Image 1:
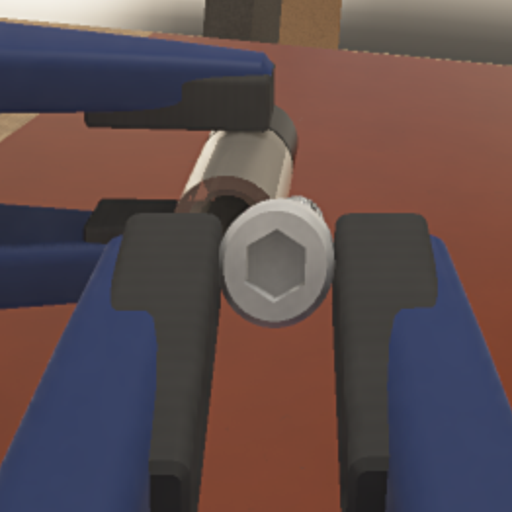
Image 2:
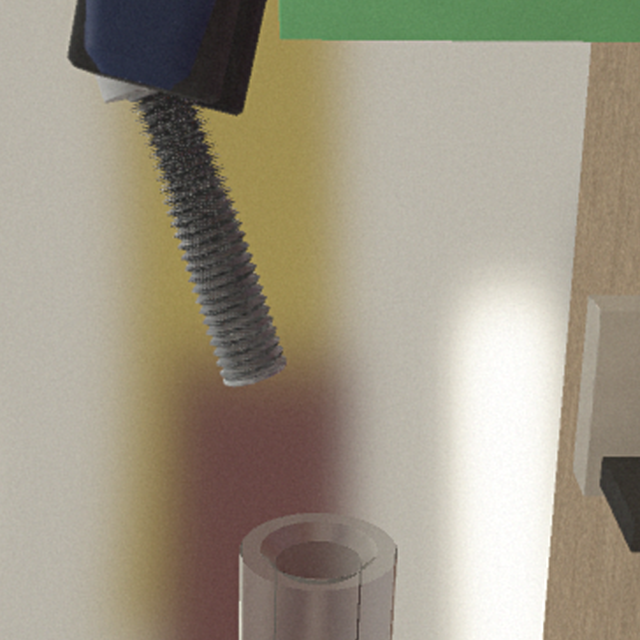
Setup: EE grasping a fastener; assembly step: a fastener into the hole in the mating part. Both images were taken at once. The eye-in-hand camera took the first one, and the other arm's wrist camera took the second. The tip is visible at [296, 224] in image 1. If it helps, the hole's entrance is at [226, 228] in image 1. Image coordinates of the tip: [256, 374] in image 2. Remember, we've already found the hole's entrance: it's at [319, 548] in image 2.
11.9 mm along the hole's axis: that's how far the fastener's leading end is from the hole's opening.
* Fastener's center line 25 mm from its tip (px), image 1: [279, 258]
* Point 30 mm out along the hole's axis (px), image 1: [177, 377]
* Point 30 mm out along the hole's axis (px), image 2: [332, 178]
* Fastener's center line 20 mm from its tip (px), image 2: [182, 149]
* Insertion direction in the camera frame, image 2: [-0.05, 0.96, 0.28]
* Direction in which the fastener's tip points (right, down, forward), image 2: [0.27, 0.92, 0.27]
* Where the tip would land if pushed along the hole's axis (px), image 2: [254, 498]
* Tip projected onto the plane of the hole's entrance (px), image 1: [303, 180]

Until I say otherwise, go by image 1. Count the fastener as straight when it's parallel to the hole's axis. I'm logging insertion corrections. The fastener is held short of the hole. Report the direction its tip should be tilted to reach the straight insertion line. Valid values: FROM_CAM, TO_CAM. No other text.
TO_CAM

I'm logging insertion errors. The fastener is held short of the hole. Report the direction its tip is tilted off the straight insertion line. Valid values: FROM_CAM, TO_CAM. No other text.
FROM_CAM

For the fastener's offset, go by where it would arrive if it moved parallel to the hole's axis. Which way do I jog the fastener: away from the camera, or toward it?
away
